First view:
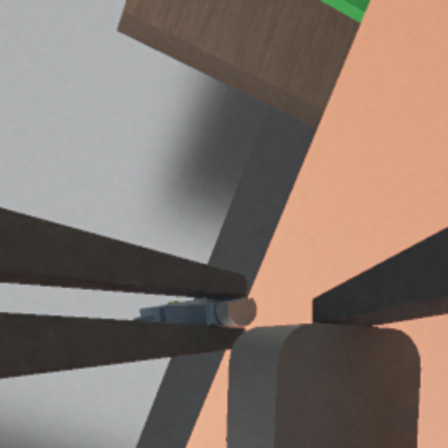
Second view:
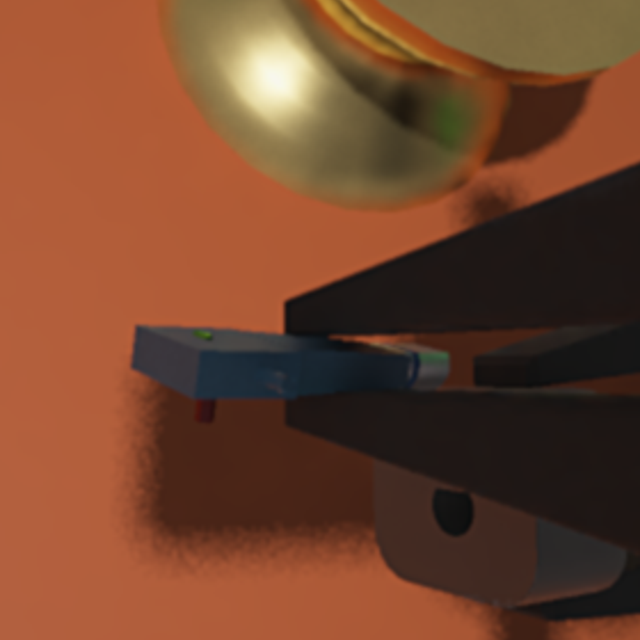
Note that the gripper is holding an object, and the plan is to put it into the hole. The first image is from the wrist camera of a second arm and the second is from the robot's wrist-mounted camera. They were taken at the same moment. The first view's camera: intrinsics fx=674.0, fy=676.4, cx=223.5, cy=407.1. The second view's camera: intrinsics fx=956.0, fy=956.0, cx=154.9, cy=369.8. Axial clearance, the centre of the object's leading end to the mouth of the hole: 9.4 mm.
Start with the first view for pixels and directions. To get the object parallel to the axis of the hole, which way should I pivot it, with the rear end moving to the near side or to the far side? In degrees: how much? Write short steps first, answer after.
Tip at (242, 309)
30 mm back along its center line: (180, 313)
If it were straight, that would be at (181, 316)
The difference has a component of 1.1 px to the near side
At about 3.99 px/mm, that's 1.1 / 3.99 = 0.3 mm
Its rear end leans asin(0.3 / 30) = 1° that way, so its tip points to the far side
Answer: 1 deg to the far side

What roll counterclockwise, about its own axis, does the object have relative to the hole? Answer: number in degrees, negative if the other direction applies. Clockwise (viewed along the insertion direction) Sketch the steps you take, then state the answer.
Across its tip, its midline runs from (241, 296) to (244, 323)
Matched to the hole, that would run from (243, 295) to (242, 323)
So it's rolled about 12° clockwise
Answer: -12

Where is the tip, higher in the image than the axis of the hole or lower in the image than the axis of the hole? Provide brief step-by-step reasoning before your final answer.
Tip at (242, 309), hole at (291, 412)
Gap along the axis ≈ 9.4 mm
Pushed straight in, it lands at (267, 306)
Its miss has a component of 105.5 px toward the top of the picture
Scale that way ≈ 5.51 px/mm
Offset = 105.5 / 5.51 = 19.1 mm
Answer: higher

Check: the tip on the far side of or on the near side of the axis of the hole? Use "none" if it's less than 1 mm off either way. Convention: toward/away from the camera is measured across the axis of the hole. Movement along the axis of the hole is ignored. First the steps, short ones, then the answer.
The first view: tip at (242, 309), hole at (291, 412)
The second view: tip at (430, 364), hole at (452, 507)
Let g be the gap along the axis, d the offset away from the first view's camera, and s the offset downward in the first view
s ≈ -19.1 mm
In the first view it looks 12.2 mm out along the axis: 0.54 g - 0.83 d - 0.12 s = 12.2
In the second view it looks -0.1 mm out along the axis: 0.71 g + 0.68 d + 0.15 s = -0.1
Solving: g = 9.4 mm, d = -5.8 mm
Answer: near side

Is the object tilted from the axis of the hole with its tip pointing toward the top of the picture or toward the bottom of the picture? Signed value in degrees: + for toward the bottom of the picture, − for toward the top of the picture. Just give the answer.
1
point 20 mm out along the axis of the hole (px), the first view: (240, 405)
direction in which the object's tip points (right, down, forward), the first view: [0.46, 0.10, -0.88]
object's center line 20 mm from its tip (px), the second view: (297, 361)
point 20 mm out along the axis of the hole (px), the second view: (331, 521)
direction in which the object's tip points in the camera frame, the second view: [0.88, 0.01, 0.48]
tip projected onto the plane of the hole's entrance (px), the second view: (485, 363)
